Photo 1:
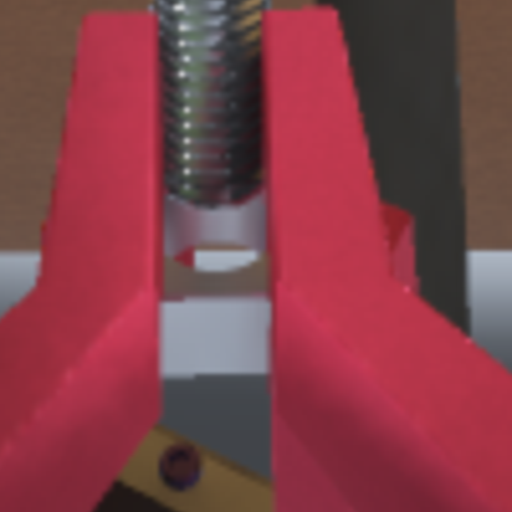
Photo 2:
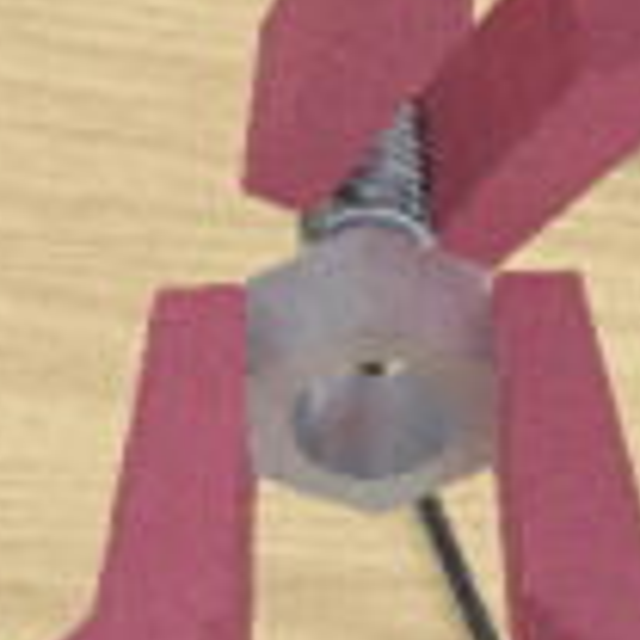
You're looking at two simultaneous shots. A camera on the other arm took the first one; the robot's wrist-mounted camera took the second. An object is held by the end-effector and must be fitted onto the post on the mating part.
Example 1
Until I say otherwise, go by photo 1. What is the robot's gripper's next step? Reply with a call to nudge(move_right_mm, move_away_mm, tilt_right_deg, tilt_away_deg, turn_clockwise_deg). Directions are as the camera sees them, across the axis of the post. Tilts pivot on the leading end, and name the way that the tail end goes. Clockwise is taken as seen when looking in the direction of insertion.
nudge(0.0, 0.1, 0, 0, 0)
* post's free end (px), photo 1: [214, 168]
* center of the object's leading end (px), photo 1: [215, 217]
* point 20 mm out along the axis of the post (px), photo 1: [218, 344]
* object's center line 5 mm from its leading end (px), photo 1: [216, 262]
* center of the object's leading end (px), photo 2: [369, 319]
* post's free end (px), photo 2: [366, 261]
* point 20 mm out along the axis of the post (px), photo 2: [375, 507]
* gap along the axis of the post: 0.5 cm
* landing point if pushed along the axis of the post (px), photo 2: [367, 260]
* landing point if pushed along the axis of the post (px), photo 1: [214, 169]
